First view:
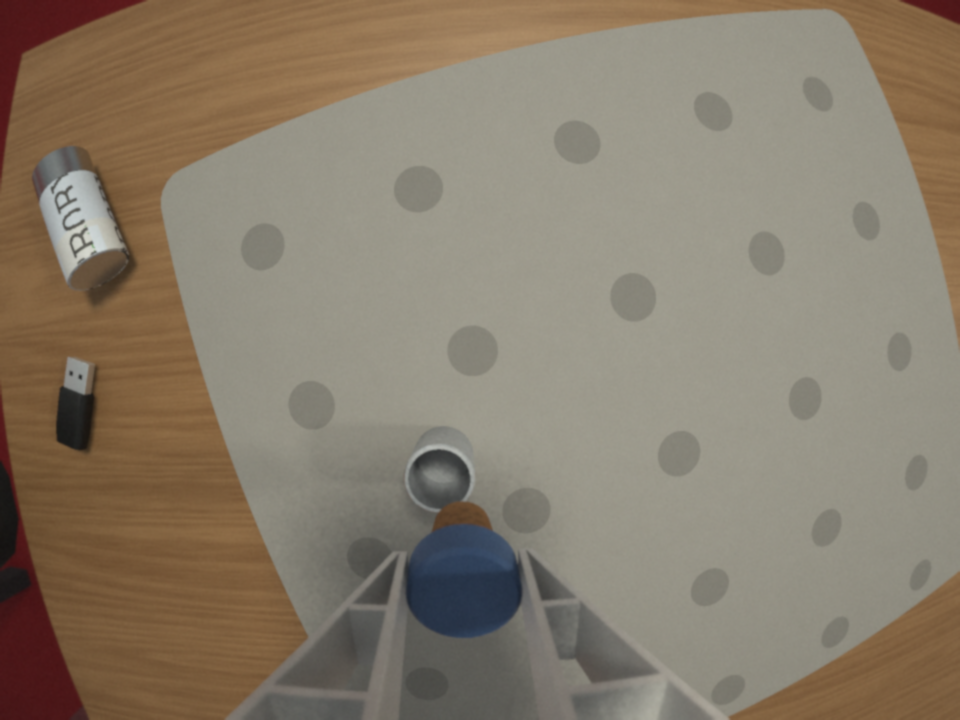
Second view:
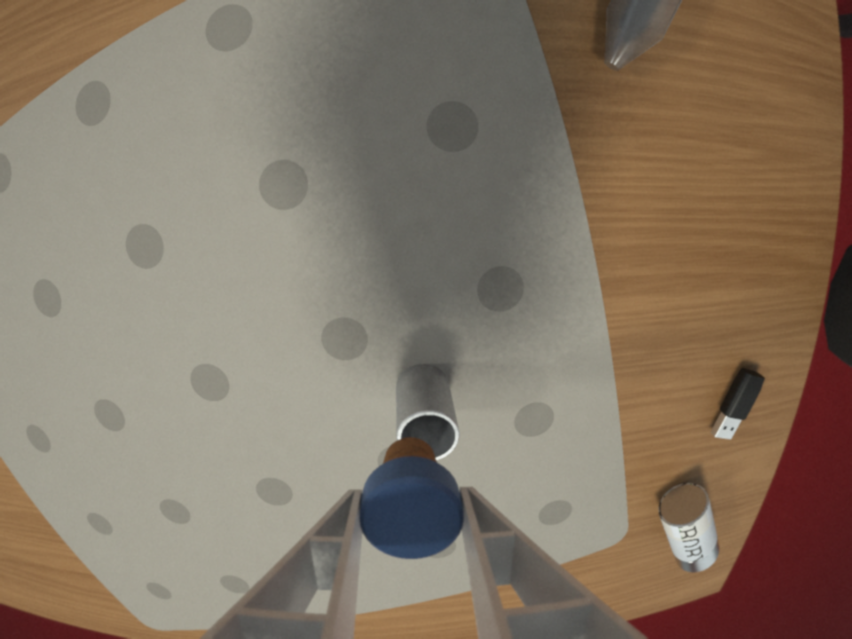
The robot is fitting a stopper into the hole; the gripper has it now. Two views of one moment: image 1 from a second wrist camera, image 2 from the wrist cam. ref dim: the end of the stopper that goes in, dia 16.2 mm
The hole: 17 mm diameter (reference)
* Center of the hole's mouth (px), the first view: (439, 479)
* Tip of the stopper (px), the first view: (462, 525)
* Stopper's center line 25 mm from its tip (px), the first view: (463, 586)
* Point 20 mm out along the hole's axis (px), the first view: (435, 500)
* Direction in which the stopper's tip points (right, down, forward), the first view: [-0.04, -0.20, 0.98]
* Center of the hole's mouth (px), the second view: (428, 437)
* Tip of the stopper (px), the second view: (409, 459)
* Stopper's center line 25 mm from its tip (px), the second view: (411, 512)
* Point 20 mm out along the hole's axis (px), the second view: (432, 479)
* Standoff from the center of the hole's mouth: 19.2 mm
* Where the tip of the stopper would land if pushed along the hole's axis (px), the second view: (407, 420)
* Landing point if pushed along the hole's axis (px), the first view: (462, 502)

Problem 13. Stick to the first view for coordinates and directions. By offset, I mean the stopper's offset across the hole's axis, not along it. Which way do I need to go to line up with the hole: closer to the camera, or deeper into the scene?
Closer to the camera.

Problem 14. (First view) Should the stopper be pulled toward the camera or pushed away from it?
pulled

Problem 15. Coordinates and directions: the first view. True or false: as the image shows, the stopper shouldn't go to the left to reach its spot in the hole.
False

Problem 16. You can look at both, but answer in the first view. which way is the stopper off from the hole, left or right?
right

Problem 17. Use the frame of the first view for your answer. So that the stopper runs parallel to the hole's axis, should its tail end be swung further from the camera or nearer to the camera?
Nearer

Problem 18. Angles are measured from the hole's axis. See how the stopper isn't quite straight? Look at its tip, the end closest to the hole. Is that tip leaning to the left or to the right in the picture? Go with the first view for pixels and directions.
Left

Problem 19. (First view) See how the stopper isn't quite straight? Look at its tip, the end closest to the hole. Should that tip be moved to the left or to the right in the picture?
Right

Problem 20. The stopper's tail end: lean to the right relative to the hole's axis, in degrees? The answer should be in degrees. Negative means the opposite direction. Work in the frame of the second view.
0
